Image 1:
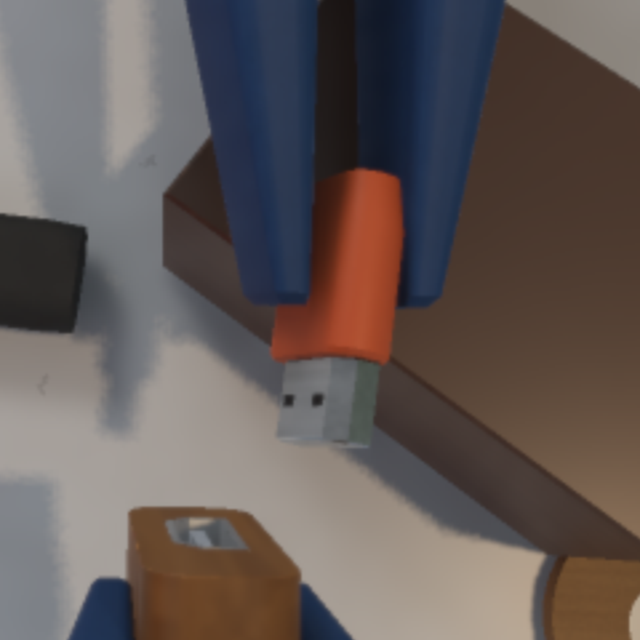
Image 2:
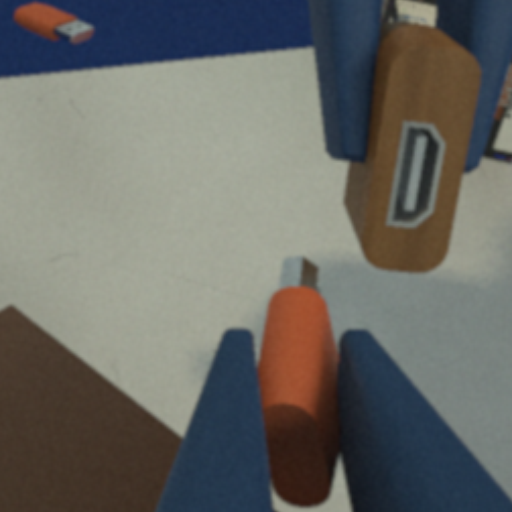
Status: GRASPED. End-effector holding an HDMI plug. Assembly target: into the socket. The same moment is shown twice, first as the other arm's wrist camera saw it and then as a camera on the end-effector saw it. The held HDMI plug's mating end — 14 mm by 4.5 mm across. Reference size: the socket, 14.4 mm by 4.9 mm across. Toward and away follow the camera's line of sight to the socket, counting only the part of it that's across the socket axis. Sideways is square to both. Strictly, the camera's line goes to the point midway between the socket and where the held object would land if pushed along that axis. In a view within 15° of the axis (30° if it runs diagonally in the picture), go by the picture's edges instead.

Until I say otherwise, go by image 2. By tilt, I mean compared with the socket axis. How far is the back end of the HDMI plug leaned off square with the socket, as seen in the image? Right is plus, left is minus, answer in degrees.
-12°
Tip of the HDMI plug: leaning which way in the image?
Right
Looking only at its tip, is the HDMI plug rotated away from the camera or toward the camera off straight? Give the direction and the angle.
Toward the camera, 3°
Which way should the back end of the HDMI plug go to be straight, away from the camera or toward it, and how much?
Toward the camera, 3 degrees.
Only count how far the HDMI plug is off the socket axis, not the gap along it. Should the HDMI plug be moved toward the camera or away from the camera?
toward the camera
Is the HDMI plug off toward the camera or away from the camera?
away from the camera
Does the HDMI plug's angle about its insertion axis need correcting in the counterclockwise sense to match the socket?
No.
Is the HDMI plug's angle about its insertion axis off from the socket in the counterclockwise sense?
Yes.
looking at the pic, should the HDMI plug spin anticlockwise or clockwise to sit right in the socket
clockwise
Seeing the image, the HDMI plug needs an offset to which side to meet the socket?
The right
